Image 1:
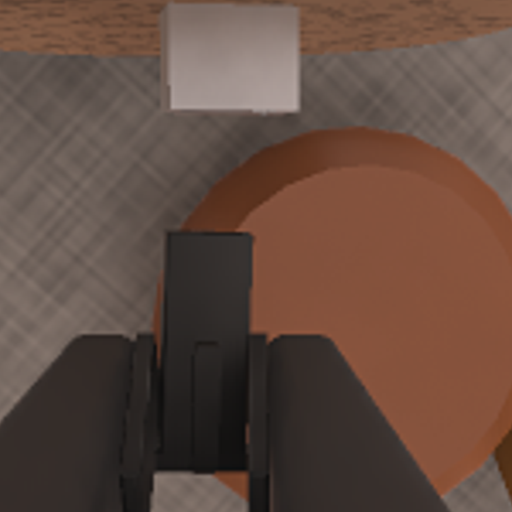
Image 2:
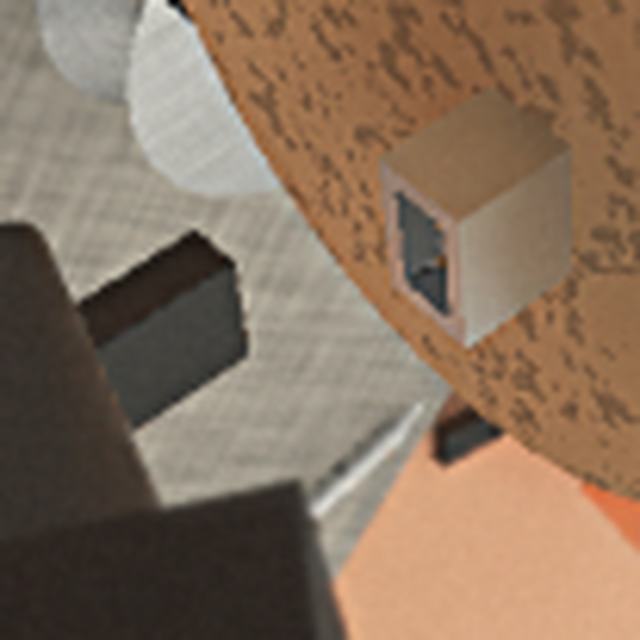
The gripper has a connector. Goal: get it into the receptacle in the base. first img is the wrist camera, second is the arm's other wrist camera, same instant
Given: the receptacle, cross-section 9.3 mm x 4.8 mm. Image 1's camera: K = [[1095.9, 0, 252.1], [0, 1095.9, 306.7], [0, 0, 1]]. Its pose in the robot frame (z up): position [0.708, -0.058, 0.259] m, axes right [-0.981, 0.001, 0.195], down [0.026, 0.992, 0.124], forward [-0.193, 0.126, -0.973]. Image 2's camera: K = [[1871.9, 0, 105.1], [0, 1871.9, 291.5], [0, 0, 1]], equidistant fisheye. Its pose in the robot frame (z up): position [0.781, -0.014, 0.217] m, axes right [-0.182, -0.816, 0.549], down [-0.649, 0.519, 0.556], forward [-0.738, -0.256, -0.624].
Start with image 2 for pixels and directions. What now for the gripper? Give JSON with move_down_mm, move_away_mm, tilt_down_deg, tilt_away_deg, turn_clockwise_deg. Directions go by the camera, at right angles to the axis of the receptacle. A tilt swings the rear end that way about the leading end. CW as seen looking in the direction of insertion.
{"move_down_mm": 5.1, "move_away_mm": -2.4, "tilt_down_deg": 0, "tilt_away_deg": 3, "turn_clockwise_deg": 2}
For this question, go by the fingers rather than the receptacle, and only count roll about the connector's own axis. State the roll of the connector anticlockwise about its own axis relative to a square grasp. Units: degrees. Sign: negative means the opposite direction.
-9
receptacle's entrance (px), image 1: (228, 111)
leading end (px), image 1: (208, 231)
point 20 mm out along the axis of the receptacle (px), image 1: (228, 314)
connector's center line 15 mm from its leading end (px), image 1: (203, 374)
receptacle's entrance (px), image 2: (423, 255)
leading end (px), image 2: (224, 292)
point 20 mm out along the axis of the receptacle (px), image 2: (175, 421)
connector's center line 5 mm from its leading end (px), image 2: (162, 331)
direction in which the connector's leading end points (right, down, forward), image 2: [0.81, -0.51, 0.31]
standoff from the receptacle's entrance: 1.20 cm
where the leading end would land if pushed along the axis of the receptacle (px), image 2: (368, 198)
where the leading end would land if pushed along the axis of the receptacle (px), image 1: (207, 114)
